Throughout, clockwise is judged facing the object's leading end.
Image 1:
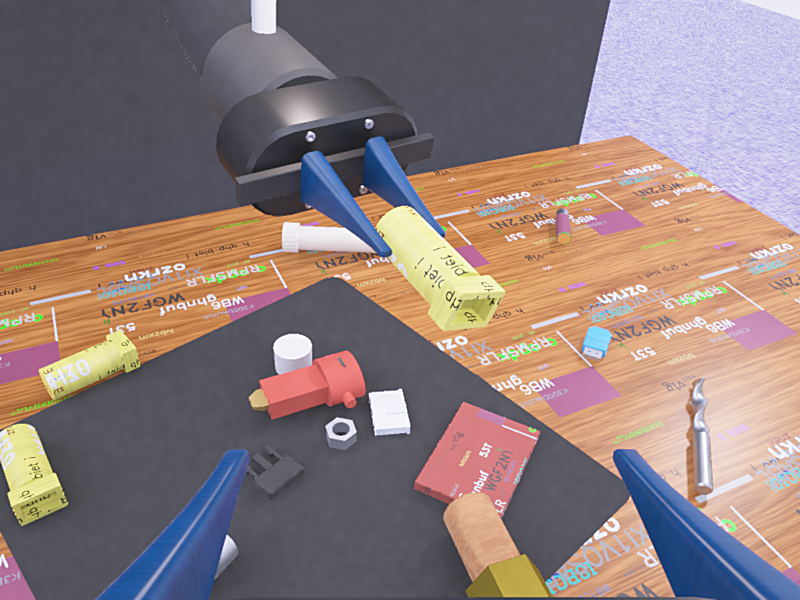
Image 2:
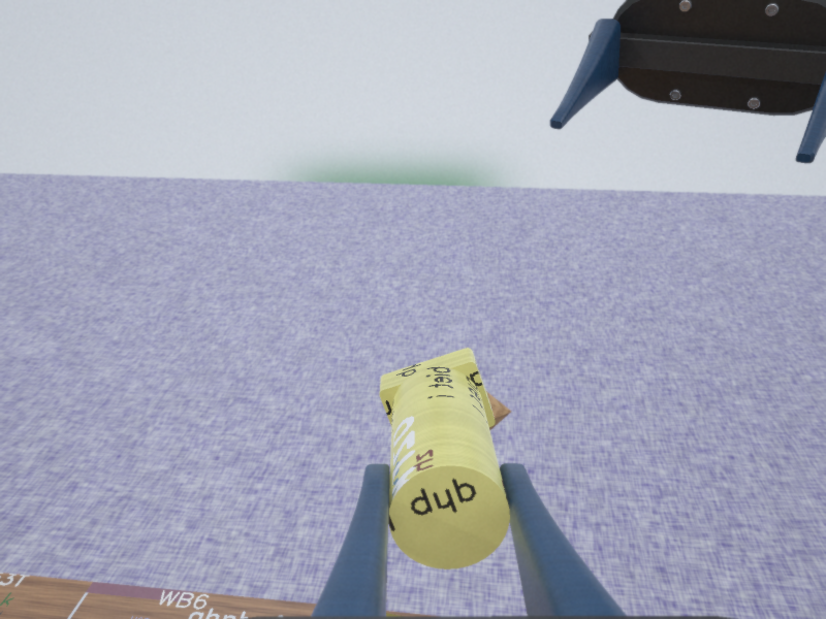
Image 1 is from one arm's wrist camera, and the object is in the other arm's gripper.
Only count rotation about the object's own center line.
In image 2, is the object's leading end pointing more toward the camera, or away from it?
away
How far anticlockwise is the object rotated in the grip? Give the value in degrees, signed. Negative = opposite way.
-19
